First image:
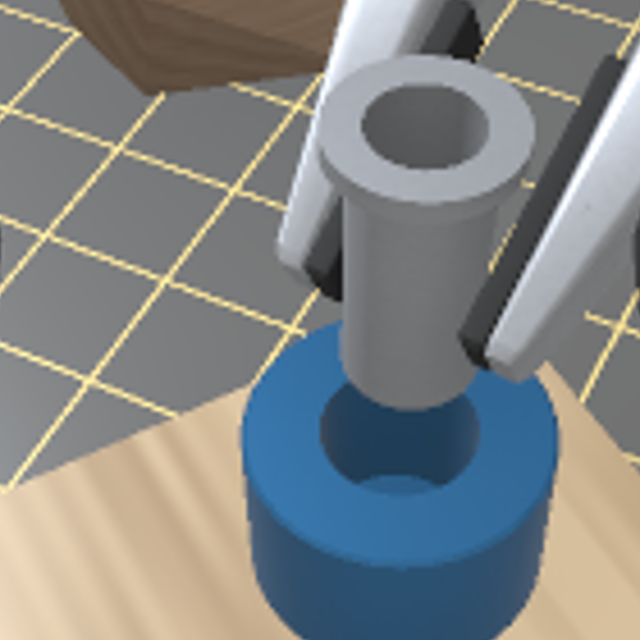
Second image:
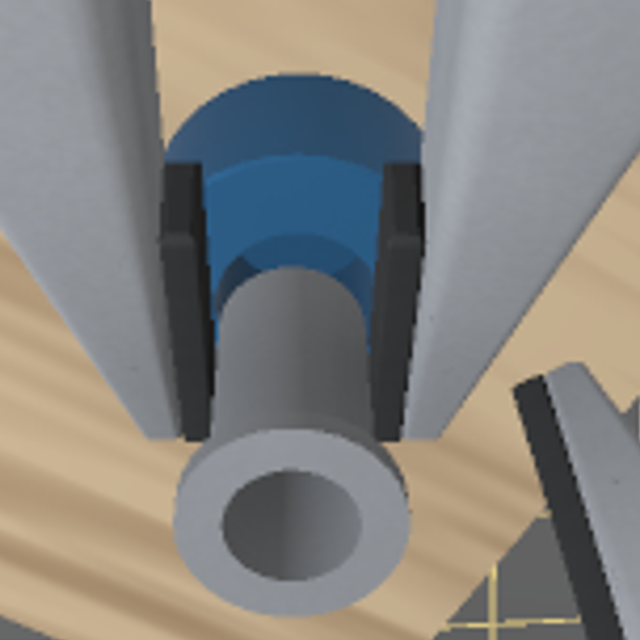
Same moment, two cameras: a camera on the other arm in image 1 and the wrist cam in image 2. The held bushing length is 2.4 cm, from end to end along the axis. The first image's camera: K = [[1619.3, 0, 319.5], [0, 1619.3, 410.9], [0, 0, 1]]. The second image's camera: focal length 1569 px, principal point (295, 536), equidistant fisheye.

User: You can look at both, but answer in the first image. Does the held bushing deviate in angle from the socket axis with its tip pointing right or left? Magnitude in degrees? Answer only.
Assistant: 1.1° left

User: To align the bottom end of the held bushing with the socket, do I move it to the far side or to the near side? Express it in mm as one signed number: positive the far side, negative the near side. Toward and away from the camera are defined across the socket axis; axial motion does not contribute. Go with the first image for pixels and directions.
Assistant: -2.0

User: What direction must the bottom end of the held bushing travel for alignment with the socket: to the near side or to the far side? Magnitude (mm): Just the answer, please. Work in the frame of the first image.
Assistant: 2.0 mm to the near side

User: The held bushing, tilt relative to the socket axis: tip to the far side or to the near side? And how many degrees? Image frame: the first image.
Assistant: 0.8° to the near side

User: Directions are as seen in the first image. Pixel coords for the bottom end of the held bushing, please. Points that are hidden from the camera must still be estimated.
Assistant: (410, 355)

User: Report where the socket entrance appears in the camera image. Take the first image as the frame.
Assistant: (399, 429)

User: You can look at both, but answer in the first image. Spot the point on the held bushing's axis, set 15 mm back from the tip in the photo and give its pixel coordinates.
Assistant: (419, 221)

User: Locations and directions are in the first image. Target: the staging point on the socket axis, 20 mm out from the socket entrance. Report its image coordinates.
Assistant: (405, 263)

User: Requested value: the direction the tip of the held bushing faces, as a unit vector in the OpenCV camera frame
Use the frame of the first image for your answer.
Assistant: [0.00, 0.62, 0.79]

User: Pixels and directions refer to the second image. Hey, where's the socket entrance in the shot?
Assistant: (298, 306)

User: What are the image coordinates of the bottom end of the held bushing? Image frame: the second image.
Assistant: (292, 331)

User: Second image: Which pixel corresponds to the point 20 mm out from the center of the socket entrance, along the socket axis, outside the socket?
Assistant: (295, 454)

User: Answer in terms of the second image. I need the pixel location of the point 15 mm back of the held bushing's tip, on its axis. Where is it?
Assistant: (291, 444)

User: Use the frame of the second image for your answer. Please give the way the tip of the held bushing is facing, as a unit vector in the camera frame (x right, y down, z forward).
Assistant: [0.00, -0.61, 0.79]

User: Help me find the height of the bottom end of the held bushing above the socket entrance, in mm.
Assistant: 7.2

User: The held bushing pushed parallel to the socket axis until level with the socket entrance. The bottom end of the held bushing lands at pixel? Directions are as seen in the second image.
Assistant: (293, 284)

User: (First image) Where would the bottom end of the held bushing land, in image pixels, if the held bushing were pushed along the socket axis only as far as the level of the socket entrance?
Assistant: (407, 410)

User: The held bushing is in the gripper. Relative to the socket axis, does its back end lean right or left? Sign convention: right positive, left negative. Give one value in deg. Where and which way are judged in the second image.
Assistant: +0.5

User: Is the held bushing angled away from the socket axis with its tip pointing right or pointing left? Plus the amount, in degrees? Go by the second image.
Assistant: 0.5° left
